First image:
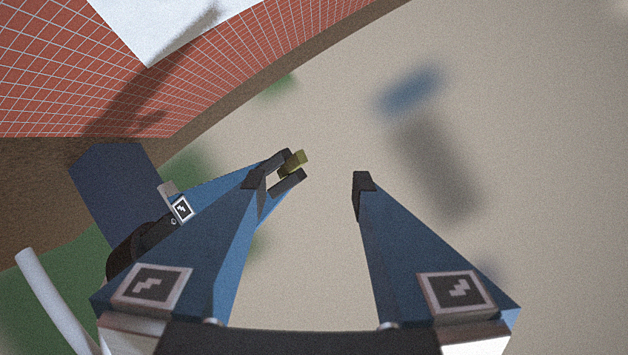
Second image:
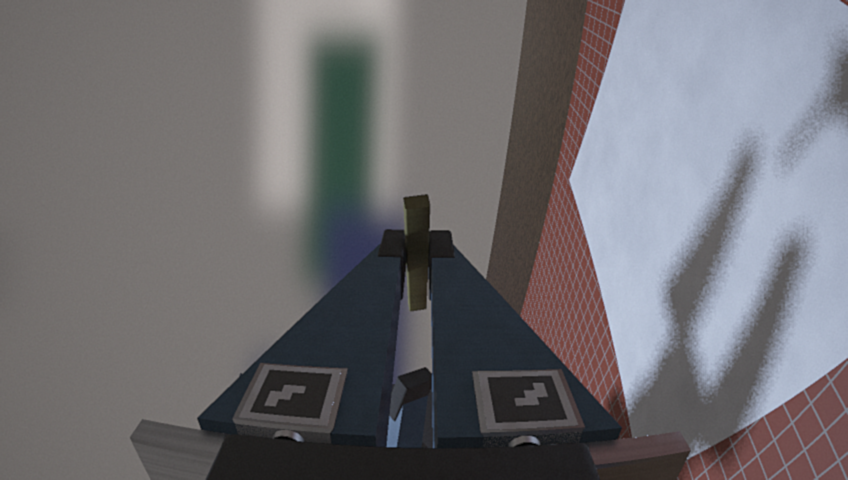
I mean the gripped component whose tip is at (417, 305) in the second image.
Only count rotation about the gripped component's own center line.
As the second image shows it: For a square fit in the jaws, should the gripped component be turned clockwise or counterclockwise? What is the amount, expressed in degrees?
10 degrees clockwise

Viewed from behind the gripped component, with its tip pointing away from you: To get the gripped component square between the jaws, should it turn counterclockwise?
no
